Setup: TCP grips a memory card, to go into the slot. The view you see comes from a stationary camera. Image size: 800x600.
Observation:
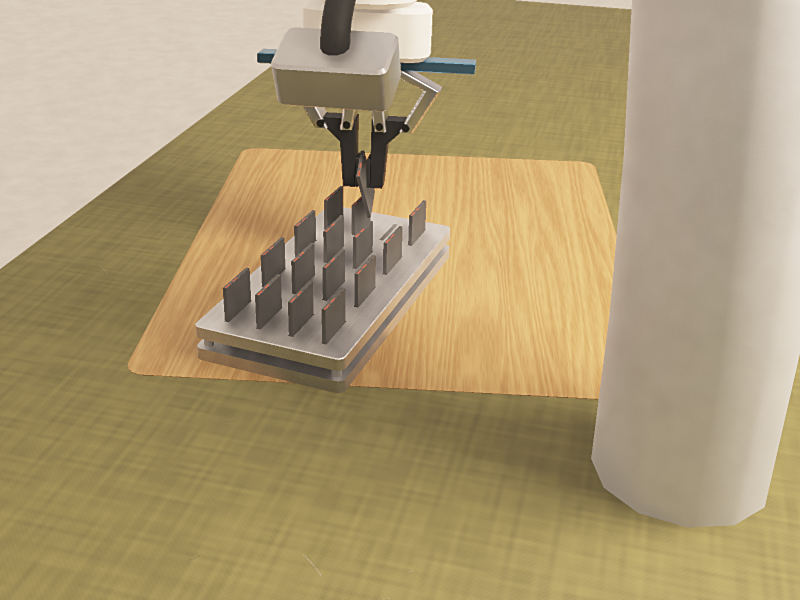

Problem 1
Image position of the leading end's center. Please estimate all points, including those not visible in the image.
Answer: [371, 204]

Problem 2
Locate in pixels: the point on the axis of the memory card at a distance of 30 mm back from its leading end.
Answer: [360, 165]

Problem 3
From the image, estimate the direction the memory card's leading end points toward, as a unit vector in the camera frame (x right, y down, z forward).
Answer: [0.19, 0.70, 0.69]

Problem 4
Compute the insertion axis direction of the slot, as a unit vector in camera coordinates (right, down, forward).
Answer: [-0.02, 0.88, 0.47]

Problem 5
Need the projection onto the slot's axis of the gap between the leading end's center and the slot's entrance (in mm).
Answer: 14 mm

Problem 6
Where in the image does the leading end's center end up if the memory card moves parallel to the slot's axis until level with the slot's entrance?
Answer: [371, 226]

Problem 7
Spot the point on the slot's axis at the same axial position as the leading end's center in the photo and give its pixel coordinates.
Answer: [389, 210]

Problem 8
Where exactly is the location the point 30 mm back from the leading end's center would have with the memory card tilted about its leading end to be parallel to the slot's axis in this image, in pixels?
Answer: [371, 157]

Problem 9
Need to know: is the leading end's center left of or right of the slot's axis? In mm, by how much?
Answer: Left, 11 mm

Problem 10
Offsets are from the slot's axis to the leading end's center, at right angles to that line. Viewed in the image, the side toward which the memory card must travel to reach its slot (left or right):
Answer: Right

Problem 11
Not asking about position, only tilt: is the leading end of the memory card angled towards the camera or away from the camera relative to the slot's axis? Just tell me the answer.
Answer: Away

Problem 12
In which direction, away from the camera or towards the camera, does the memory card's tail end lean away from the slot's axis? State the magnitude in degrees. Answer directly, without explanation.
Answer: Towards, 16°

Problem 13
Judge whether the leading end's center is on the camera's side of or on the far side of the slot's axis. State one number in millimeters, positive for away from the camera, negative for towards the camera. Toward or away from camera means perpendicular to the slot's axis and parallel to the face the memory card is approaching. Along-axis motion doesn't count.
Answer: 8

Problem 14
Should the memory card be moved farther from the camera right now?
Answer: No

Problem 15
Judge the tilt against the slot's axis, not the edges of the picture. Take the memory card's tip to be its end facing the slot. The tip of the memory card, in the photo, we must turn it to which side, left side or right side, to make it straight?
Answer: left

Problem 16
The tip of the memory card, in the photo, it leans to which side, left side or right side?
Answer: right

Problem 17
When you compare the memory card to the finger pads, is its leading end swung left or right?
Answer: Right

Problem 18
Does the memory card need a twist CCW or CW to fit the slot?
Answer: It needs a 15° twist CW.

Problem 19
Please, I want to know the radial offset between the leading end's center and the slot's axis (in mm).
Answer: 13 mm
